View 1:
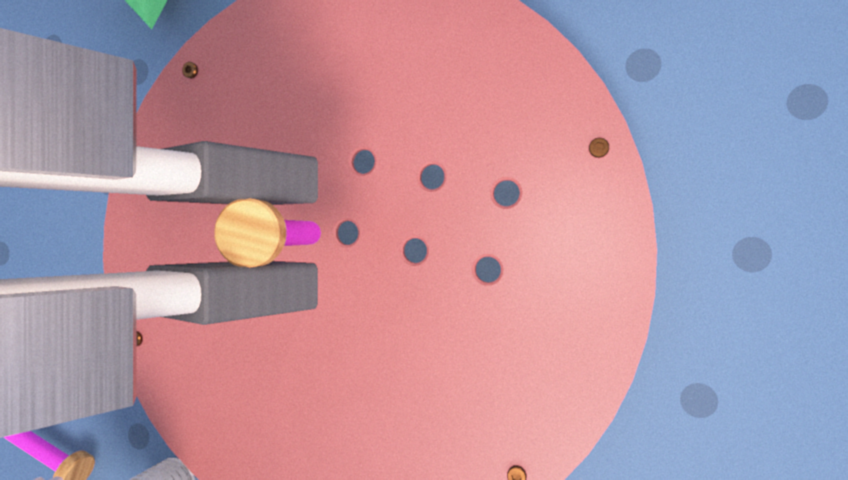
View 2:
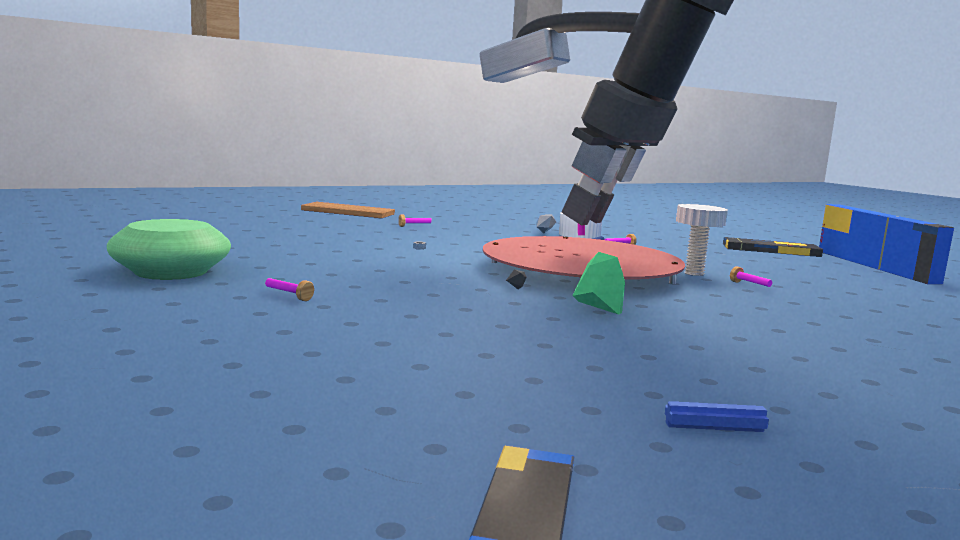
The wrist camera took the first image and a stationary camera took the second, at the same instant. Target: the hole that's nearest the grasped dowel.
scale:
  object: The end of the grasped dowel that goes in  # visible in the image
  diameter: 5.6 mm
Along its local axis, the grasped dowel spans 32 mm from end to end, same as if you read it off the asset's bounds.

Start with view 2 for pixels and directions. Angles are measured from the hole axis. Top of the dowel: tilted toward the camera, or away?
Away

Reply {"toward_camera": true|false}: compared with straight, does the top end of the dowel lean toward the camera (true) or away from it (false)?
{"toward_camera": false}

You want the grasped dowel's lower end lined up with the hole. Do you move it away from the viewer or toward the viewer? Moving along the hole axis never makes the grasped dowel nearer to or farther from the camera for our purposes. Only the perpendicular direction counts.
away

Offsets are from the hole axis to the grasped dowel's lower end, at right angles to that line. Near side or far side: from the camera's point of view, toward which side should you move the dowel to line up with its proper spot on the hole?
Far side

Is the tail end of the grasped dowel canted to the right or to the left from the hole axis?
left

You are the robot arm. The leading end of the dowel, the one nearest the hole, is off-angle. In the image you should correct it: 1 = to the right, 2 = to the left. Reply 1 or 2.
2

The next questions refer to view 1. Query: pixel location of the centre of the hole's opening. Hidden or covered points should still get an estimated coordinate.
(346, 232)

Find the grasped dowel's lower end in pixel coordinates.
(309, 232)

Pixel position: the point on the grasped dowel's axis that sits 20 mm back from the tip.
(274, 232)

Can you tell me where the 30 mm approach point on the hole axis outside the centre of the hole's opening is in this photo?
(287, 231)

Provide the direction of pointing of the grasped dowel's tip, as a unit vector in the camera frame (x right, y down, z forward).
[0.14, 0.00, 0.99]

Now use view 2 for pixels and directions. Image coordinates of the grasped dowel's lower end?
(581, 235)

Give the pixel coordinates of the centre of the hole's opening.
(576, 254)

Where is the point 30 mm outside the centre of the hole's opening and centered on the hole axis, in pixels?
(580, 215)

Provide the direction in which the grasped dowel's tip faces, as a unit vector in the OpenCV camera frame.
[0.04, 0.99, 0.13]

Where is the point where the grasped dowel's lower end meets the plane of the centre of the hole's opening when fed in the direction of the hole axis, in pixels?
(579, 254)

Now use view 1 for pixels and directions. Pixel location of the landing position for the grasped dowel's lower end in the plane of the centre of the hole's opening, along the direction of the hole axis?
(336, 233)

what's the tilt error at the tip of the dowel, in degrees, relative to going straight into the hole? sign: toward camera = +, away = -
-7°

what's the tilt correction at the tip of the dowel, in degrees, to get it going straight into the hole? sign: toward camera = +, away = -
+7°

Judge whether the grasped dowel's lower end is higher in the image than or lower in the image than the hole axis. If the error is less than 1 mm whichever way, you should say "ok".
ok

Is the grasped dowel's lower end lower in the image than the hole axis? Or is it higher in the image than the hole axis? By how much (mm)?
0.2 mm lower
